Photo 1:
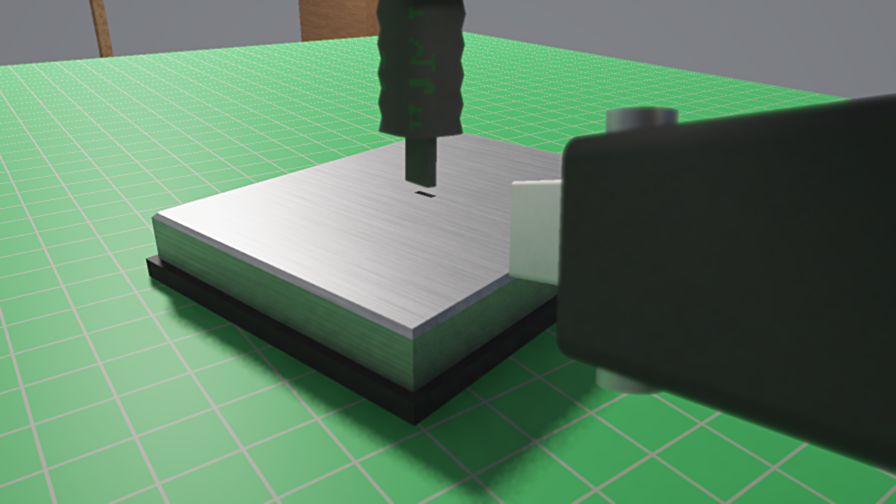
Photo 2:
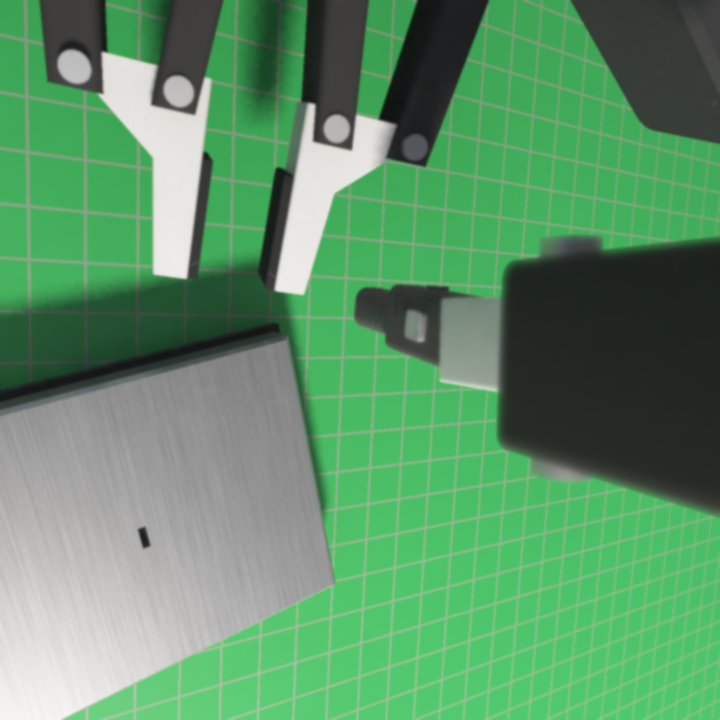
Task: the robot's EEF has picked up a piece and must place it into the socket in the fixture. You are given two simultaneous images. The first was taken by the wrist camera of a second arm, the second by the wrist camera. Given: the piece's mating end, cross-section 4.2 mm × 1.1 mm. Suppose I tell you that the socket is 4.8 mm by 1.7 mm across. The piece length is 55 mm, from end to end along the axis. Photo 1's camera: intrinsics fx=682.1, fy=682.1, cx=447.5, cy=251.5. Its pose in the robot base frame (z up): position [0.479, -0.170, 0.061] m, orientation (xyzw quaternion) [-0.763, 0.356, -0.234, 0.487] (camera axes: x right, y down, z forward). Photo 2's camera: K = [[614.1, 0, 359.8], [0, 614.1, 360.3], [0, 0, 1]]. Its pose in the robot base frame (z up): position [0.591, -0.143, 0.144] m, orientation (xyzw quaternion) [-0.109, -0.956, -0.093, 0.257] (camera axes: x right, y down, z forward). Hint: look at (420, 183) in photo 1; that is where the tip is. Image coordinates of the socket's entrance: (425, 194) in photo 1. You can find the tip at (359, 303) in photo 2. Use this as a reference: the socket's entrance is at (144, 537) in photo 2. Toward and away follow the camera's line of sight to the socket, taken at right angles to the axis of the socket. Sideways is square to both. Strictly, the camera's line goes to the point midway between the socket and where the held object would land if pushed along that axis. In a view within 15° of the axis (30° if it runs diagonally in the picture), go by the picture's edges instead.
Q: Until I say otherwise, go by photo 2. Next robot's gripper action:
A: Swing the piece's rear end 6 degrees up in the image, pivoting on its tip. Twist it 14 degrees counterclockwise, as seen from its rear end. Move the piece 63.6 mm down in the image and 3.0 mm towards the camera. Then push it straight in.

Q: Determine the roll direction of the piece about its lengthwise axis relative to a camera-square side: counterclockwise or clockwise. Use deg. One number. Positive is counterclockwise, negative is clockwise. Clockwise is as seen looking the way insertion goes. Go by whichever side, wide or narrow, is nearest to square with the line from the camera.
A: 12
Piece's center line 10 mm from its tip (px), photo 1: (420, 86)
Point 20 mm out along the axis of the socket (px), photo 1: (424, 96)
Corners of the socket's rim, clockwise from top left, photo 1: (413, 192), (419, 190), (436, 195), (431, 198)
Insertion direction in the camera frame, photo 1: [-0.01, 0.91, 0.42]
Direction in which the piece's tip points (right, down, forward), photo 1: [-0.01, 0.95, 0.32]
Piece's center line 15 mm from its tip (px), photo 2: (396, 314)
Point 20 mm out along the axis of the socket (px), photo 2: (166, 576)
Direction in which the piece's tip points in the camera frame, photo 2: [-0.45, -0.21, 0.87]
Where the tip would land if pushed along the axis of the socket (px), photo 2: (307, 299)
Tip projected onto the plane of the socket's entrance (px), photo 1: (421, 374)

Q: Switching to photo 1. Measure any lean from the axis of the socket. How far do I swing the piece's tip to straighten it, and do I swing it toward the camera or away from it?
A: 6°, away from the camera

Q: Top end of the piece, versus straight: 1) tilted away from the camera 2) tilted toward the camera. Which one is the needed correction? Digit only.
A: 2
